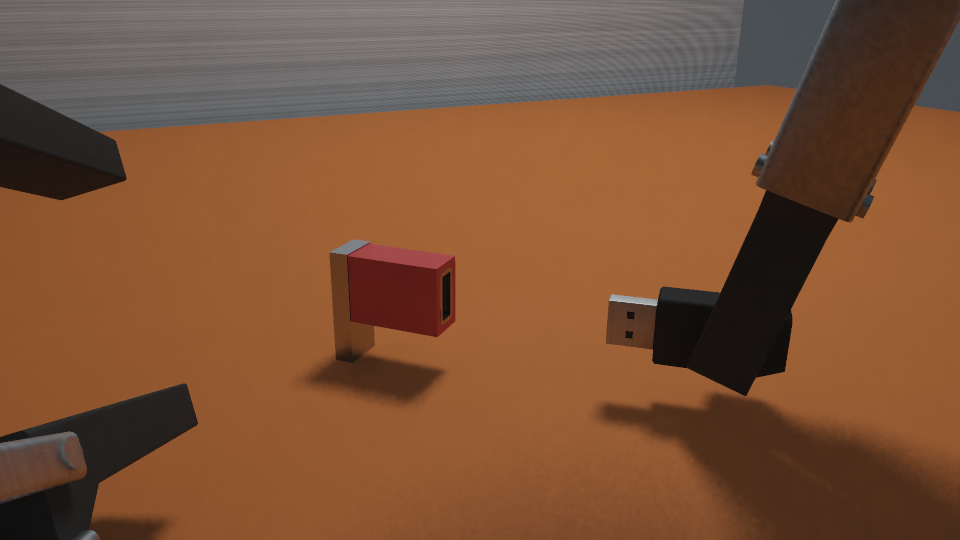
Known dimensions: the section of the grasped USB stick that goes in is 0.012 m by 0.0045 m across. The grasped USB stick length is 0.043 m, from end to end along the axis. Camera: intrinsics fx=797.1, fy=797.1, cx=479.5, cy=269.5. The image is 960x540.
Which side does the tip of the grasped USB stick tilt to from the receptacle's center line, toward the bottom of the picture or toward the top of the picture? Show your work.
Tip at [608, 318]
30 mm back along its center line: [731, 333]
If it were straight, that would be at [730, 338]
The difference has a component of 5.0 px toward the top of the picture
At about 4.13 px/mm, that's 5.0 / 4.13 = 1.2 mm
Its rear end leans asin(1.2 / 30) = 2° that way, so its tip points toward the bottom of the picture
Final answer: down
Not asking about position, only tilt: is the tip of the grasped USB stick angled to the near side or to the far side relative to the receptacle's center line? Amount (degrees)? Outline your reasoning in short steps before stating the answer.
If it were straight, the grasped USB stick would be seen about 79° from end-on
It's seen about 85° from end-on
Its rear end leans 85 - 79 = 6° to the far side, so its tip points to the near side
Final answer: near side, 6°
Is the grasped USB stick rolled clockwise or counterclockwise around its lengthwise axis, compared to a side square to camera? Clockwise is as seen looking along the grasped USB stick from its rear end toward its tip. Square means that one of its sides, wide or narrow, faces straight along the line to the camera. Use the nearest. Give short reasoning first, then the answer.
Across its tip, its midline runs from [606, 340] to [609, 297]
Square to the camera, that would run from [605, 342] to [610, 295]
So it's rolled about 23° counterclockwise
Final answer: counterclockwise
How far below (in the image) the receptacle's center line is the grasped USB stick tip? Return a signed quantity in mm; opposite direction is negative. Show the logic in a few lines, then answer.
Tip at [608, 318], receptacle at [446, 296]
Gap along the axis ≈ 43.1 mm
Pushed straight in, it lands at [453, 294]
Its miss has a component of 3.2 px toward the top of the picture
Scale that way ≈ 3.7 px/mm
Offset = 3.2 / 3.7 = 0.9 mm
Final answer: -0.9
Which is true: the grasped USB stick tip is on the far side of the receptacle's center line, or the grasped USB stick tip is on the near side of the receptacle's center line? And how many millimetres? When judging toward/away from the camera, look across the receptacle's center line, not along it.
far side, 4.6 mm
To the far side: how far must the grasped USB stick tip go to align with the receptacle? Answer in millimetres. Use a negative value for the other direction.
-4.6
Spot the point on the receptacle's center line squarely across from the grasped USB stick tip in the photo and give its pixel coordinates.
[603, 321]
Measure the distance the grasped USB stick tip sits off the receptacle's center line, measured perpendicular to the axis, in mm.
4.7 mm
